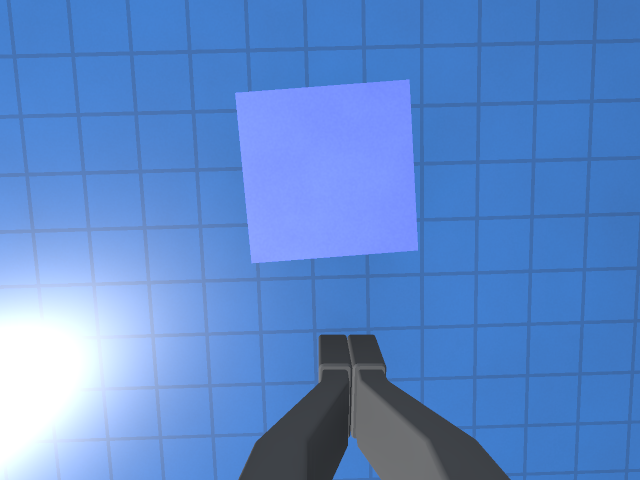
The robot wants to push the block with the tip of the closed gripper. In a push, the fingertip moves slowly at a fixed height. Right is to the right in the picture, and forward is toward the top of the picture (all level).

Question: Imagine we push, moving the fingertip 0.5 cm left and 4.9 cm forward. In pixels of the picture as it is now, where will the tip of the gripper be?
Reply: [331, 224]

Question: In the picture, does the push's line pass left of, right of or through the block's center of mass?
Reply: Through it

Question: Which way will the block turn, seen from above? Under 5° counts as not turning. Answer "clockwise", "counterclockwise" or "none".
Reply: none
